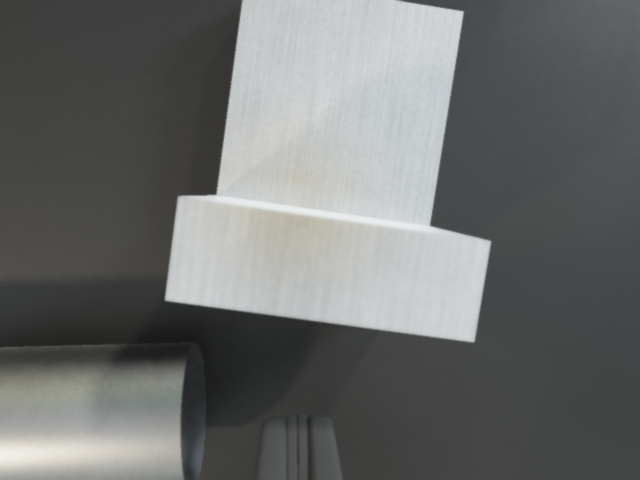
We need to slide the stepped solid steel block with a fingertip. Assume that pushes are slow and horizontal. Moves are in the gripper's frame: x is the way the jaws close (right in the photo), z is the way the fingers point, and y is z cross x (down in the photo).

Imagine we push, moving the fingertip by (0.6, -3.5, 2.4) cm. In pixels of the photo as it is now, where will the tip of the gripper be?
(324, 235)

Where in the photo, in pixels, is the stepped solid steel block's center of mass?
(328, 183)

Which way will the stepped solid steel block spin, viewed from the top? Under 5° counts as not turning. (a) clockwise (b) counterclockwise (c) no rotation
c
